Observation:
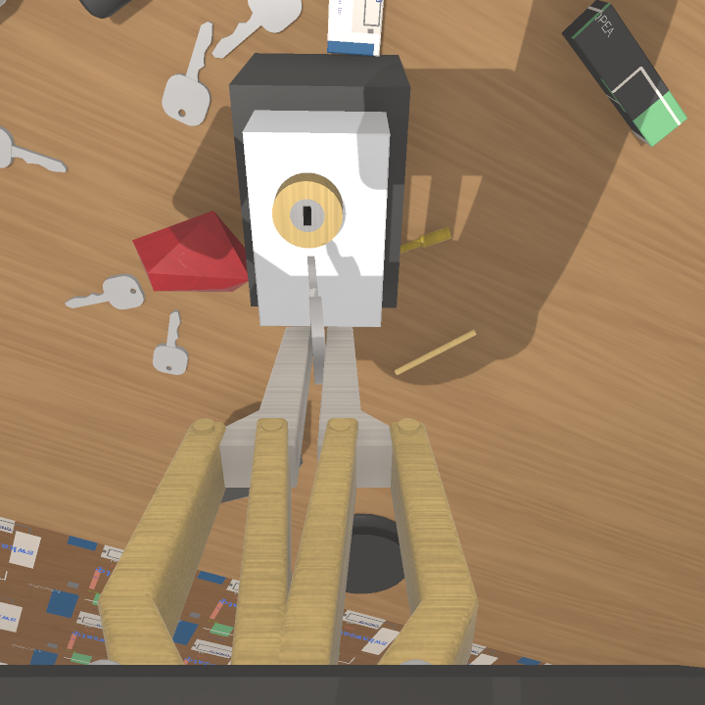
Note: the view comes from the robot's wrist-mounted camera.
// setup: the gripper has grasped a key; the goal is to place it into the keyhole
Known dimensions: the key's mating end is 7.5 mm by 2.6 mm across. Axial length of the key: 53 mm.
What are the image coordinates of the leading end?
(311, 258)

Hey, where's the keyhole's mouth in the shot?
(307, 215)

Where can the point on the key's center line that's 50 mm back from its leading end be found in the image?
(319, 361)

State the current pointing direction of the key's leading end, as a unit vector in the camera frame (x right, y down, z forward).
[-0.10, -0.72, 0.69]

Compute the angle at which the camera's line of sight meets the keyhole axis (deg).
22.6°

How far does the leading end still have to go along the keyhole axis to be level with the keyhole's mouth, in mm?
29.3 mm

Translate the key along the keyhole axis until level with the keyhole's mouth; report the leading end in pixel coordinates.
(315, 225)

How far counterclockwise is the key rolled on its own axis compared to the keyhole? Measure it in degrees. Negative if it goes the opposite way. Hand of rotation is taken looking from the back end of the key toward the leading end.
0.7

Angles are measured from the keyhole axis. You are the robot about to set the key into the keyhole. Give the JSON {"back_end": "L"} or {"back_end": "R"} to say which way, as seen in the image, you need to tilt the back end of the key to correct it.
{"back_end": "L"}

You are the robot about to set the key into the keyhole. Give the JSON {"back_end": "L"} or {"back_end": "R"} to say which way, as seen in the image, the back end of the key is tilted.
{"back_end": "R"}

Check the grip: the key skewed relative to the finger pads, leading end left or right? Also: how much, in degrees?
Left, 5.6°

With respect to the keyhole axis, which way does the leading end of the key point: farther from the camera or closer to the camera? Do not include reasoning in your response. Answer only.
Closer
